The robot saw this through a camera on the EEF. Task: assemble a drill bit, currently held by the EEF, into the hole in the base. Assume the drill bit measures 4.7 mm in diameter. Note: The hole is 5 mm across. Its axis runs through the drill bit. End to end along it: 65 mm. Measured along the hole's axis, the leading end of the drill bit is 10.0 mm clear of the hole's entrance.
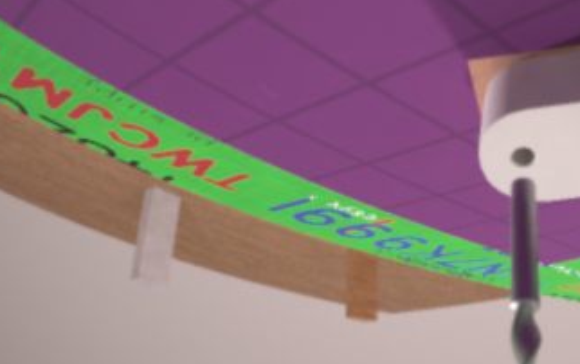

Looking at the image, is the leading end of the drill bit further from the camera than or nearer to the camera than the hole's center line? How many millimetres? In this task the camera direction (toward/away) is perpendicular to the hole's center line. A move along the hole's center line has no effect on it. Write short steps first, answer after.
Leading end at (523, 184), hole at (523, 157)
Gap along the axis ≈ 10.0 mm
Pushed straight in, it lands at (523, 151)
Its miss has a component of 5.9 px nearer to the camera
Scale that way ≈ 3.72 px/mm
Offset = 5.9 / 3.72 = 1.6 mm
Final answer: 1.6 mm nearer
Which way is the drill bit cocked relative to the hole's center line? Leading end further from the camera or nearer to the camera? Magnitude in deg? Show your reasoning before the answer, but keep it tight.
If it were straight, the drill bit would be seen about 42° from end-on
It's seen about 44° from end-on
Its rear end leans 44 - 42 = 2° further from the camera, so its leading end points nearer to the camera
Final answer: 2 deg nearer
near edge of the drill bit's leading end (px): (523, 177)
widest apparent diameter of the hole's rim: 24 px
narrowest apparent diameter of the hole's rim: 18 px
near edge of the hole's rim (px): (523, 148)
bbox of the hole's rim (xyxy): [511, 148, 535, 166]
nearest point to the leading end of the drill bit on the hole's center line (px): (522, 190)
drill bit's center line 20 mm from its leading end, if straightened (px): (521, 262)
